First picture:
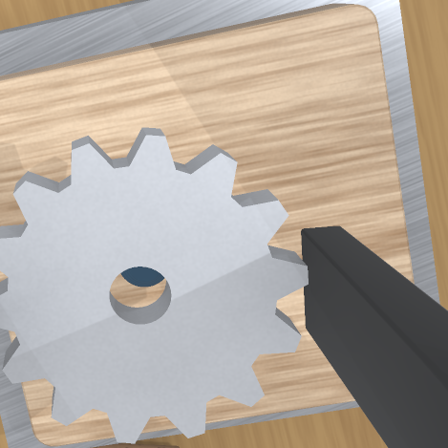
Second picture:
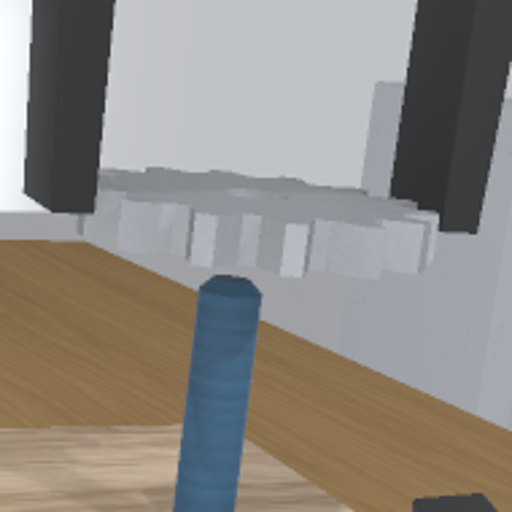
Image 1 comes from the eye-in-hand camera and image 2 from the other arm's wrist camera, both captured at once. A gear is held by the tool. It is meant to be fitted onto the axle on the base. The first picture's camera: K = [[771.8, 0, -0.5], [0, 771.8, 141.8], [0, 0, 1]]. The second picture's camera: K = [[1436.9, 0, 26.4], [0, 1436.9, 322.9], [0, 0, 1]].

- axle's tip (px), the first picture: [145, 266]
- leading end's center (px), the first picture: [136, 280]
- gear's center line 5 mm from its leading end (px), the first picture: [138, 290]
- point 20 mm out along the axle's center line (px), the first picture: [155, 307]
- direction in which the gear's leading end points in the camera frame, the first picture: [0.09, -0.19, 0.98]
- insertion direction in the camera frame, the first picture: [0.09, -0.20, 0.98]
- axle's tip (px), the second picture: [231, 279]
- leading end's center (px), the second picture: [248, 240]
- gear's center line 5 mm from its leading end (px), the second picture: [252, 210]
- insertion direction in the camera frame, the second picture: [-0.09, 0.97, 0.23]
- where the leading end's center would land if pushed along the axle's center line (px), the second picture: [243, 279]
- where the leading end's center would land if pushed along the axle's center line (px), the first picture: [133, 267]

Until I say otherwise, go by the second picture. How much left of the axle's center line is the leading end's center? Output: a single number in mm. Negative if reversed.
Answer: -1.9

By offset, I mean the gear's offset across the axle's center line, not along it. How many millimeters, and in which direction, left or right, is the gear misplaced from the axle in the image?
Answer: 1.9 mm, right

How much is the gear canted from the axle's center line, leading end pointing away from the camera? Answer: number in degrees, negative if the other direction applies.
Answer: 0

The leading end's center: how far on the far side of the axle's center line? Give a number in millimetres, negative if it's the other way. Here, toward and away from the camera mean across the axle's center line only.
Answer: 1.0

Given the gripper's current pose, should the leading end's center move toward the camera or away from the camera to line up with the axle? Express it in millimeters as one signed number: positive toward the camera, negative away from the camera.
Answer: 1.0

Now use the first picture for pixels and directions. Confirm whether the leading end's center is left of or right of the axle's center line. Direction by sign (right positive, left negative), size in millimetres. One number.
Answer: -2.2
